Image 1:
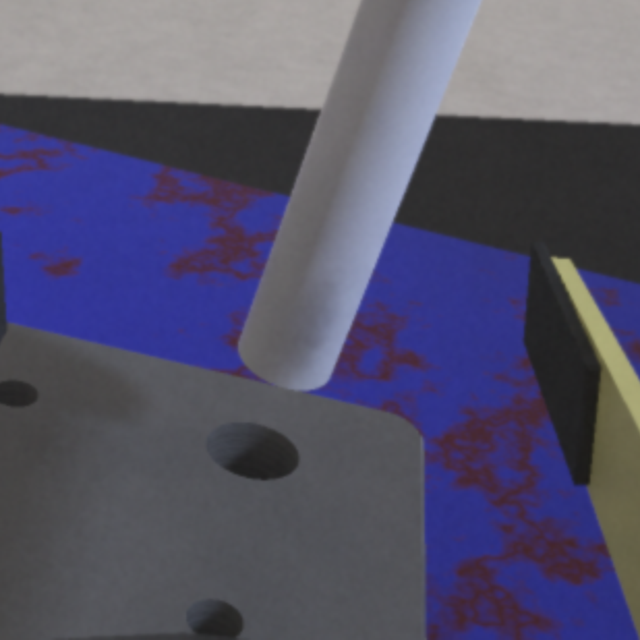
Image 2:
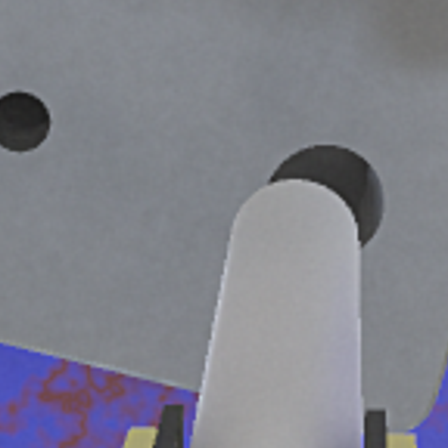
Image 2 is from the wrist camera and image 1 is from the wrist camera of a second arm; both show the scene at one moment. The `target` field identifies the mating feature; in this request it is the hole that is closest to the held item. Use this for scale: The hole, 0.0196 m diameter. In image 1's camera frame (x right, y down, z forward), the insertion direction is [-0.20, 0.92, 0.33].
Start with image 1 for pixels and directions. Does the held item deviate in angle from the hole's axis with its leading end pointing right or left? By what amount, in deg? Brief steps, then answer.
Leading end at (284, 357)
50 mm back along its center line: (369, 134)
If it were straight, that would be at (341, 117)
The difference has a component of 30.6 px right
At about 5.64 px/mm, that's 30.6 / 5.64 = 5.4 mm
Its rear end leans asin(5.4 / 50) = 6° that way, so its leading end points left
So: 6° left
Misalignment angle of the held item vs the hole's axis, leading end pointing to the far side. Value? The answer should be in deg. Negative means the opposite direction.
5
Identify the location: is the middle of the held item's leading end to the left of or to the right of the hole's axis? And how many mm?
2.0 mm right
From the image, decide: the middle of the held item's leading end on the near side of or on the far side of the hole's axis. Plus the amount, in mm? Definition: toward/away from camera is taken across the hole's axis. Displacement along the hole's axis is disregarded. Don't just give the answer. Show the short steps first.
Image 1: leading end at (284, 357), hole at (252, 450)
Image 2: leading end at (294, 240), hole at (324, 204)
Let g be the gap along the axis, d the offset away from image 1's camera, and s the offset to the right in image 1
s ≈ 2.0 mm
In image 1 it looks 18.1 mm out along the axis: 0.83 g + 0.56 d = 18.1
In image 2 it looks -6.4 mm across the axis (right is positive): 0.72 d - 0.69 s = -6.4
Solving: g = 26.5 mm, d = -7.0 mm
So: 7.0 mm to the near side
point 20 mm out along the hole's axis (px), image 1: (272, 366)
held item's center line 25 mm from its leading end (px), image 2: (290, 295)
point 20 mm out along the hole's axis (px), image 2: (338, 230)
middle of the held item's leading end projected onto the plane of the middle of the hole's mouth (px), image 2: (280, 204)
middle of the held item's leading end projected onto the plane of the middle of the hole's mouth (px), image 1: (257, 471)
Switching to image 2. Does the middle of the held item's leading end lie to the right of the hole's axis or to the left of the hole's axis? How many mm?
7.2 mm left
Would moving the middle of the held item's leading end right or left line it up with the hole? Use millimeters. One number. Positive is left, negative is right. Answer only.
-7.2
